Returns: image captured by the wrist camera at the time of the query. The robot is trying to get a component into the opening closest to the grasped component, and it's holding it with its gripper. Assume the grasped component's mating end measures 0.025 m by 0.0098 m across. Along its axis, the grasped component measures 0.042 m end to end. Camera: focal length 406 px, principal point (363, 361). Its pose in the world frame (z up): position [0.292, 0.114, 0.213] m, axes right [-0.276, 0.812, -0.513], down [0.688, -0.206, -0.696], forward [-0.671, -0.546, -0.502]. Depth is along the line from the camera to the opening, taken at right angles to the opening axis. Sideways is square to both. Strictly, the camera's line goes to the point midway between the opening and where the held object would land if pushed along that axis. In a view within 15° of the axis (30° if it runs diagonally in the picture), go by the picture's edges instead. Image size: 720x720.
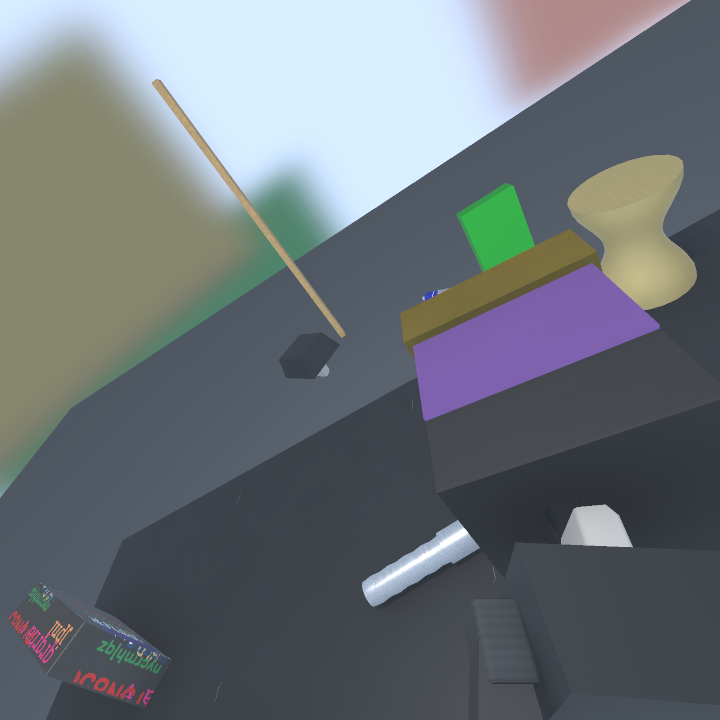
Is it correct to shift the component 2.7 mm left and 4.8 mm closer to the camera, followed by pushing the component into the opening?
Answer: No. That move goes the wrong way. Tilt the component's back end 5° right, pivoting on its leading end. Twist it 26° counterclockwise, as seen from its back end. Shift the component 2.7 mm left and 4.8 mm farther from the camera. Then guide it straight in.

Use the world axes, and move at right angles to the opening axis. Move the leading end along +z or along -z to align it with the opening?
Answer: -z

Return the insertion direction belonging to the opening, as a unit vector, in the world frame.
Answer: [-0.95, -0.30, 0.00]

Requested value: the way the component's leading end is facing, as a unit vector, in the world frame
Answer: [-0.97, -0.22, 0.00]

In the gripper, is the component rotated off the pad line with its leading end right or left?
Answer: right

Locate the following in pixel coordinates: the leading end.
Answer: (582, 525)

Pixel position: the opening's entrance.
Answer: (571, 526)

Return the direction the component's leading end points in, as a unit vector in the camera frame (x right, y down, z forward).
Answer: [0.09, -0.62, 0.78]

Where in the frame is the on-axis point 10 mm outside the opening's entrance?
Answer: (586, 560)

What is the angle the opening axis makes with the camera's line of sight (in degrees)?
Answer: 61

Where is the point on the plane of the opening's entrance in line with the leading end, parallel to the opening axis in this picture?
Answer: (577, 514)

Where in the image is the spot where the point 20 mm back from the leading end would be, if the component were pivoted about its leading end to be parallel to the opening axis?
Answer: (617, 603)

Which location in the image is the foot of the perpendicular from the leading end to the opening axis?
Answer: (575, 536)

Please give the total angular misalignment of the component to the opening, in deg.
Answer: 5
